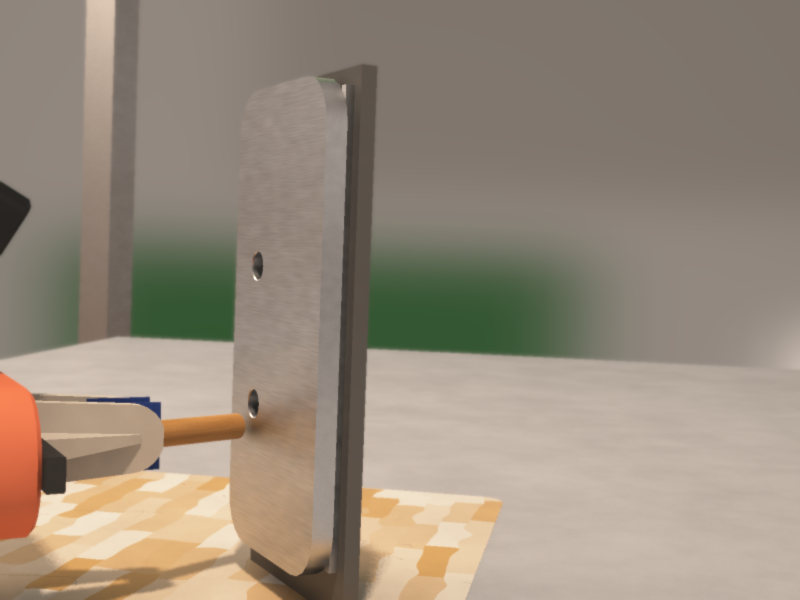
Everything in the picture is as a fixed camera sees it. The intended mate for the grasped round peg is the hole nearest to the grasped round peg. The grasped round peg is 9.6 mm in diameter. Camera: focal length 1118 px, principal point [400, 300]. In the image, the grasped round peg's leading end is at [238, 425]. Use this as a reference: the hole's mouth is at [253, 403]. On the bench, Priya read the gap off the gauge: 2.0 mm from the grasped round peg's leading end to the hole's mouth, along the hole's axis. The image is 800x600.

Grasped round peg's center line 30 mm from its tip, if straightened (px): [160, 429]
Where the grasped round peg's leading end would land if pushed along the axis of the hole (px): [243, 425]
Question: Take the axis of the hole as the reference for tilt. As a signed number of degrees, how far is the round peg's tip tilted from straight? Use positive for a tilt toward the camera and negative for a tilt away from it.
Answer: -21°
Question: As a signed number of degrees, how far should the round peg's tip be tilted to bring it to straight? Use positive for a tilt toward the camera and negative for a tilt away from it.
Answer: +21°
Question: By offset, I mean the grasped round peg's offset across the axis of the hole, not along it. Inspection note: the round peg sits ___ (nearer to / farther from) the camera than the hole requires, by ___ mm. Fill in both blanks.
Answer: Farther from, 11 mm
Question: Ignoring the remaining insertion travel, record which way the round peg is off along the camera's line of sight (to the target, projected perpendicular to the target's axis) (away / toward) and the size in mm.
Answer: Away, 11 mm
